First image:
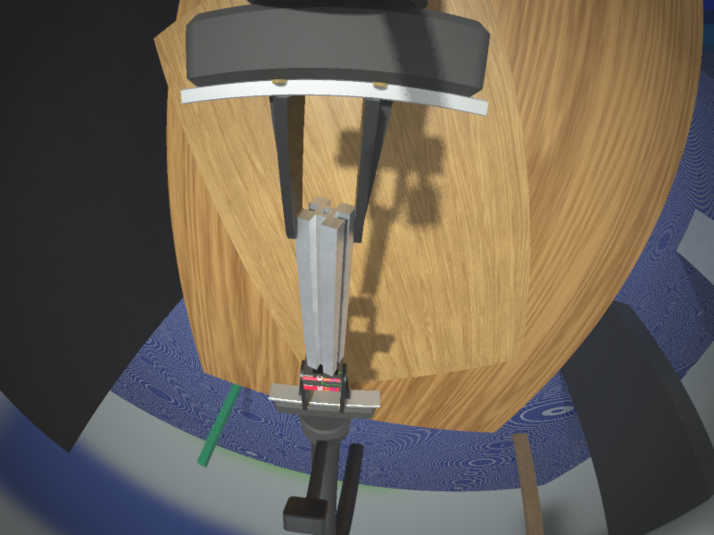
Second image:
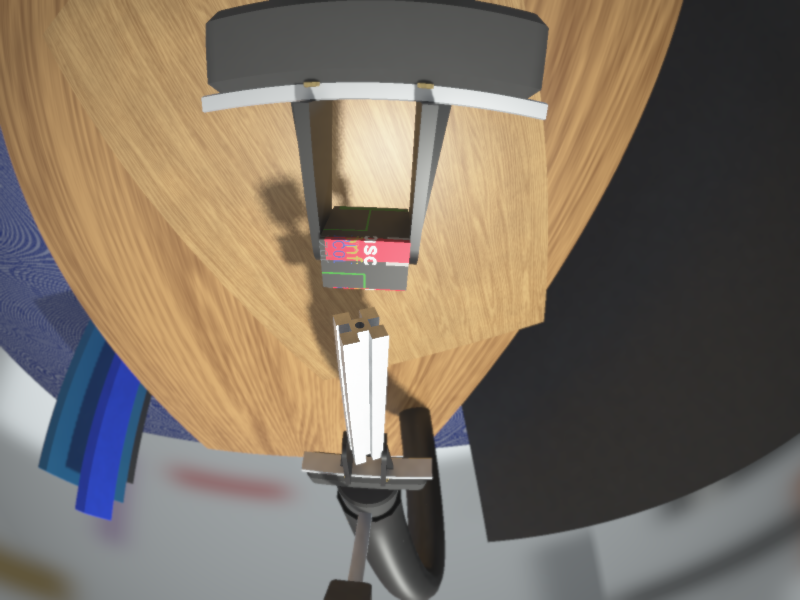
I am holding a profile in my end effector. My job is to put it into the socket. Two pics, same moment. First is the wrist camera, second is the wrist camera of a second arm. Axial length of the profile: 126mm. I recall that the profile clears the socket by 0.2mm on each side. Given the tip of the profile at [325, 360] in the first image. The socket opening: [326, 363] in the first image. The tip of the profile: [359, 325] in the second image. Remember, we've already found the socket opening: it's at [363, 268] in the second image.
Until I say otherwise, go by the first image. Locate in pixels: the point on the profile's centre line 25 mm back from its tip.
[325, 342]

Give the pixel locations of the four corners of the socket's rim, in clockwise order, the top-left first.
[314, 351], [339, 353], [337, 375], [312, 373]

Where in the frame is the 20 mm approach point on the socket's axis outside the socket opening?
[325, 351]

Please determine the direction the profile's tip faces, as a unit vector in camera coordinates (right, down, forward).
[-0.06, 0.75, 0.66]

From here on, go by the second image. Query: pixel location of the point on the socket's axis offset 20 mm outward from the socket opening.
[363, 305]

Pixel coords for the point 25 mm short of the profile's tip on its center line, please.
[360, 362]

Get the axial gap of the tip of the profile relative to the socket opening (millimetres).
23.1

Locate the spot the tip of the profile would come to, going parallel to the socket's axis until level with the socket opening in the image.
[358, 282]

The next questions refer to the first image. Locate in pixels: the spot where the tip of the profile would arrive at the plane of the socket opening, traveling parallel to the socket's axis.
[326, 374]

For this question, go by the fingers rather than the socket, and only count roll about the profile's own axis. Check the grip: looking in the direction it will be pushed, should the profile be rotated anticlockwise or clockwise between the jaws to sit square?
It should be rotated anticlockwise between the jaws.

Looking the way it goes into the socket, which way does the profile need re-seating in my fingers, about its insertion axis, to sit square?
Counterclockwise

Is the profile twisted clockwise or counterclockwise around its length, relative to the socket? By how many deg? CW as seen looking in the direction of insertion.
22° clockwise

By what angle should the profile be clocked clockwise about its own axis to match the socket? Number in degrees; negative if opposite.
-22

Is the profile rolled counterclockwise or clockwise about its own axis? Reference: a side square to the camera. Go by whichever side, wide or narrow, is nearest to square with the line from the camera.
Clockwise

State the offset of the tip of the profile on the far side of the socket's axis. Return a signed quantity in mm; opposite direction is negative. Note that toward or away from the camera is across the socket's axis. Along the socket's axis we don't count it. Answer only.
-10.1

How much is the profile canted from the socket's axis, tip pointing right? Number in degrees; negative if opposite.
0
